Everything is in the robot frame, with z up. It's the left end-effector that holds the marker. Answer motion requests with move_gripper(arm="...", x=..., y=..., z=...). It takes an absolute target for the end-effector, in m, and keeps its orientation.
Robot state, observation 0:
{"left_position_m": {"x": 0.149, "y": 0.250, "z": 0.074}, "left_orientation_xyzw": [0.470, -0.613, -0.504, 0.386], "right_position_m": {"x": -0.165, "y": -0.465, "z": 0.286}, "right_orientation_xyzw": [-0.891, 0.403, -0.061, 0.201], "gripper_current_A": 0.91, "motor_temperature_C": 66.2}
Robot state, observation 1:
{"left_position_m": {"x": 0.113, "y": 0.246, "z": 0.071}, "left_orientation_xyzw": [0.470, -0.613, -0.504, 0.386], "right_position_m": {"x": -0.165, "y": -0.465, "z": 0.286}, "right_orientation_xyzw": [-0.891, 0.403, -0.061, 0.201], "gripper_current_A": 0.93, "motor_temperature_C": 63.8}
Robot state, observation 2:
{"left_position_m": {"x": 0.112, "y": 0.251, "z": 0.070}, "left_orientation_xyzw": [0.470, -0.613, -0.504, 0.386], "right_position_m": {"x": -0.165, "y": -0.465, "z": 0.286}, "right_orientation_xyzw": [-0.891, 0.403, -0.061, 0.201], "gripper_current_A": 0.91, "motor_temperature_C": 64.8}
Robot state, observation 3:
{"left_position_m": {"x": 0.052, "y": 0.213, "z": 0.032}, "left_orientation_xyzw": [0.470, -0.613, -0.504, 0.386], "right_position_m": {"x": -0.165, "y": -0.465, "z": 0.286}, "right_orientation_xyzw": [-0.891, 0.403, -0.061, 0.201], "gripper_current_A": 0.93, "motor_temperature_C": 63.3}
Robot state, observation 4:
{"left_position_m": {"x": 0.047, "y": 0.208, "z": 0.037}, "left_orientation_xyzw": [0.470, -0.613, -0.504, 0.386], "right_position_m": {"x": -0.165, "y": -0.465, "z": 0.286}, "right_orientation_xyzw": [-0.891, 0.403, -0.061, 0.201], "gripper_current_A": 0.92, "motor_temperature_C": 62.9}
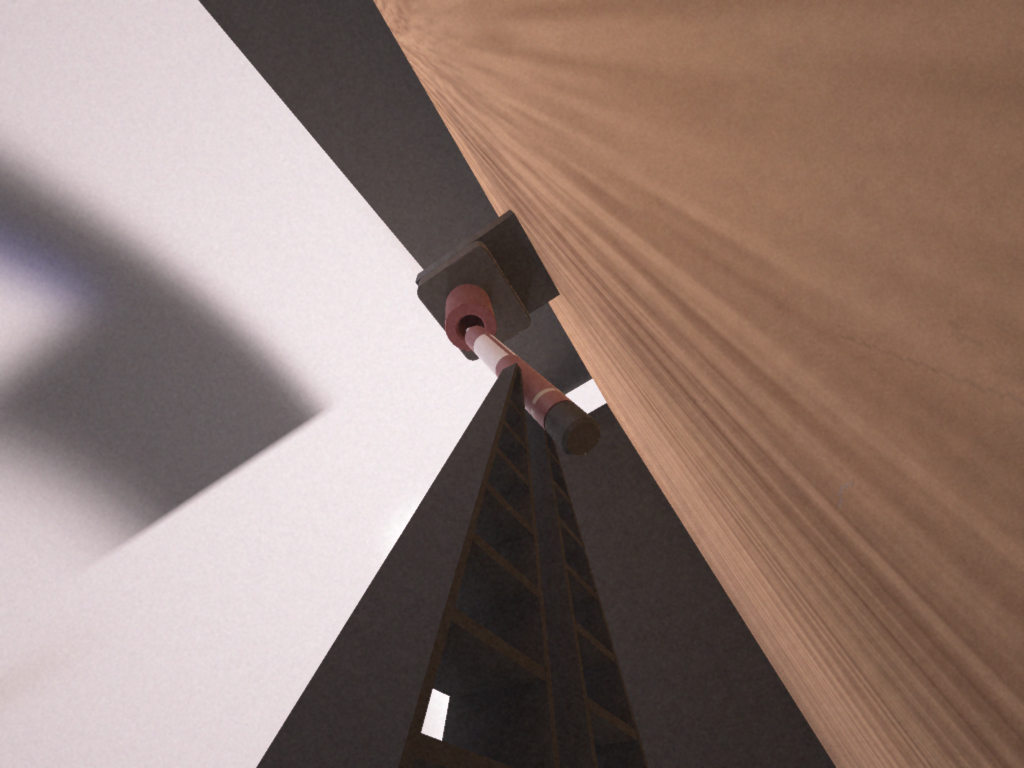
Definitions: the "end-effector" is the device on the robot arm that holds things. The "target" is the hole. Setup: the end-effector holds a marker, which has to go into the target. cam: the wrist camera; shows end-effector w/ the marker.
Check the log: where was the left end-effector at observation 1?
{"x": 0.113, "y": 0.246, "z": 0.071}
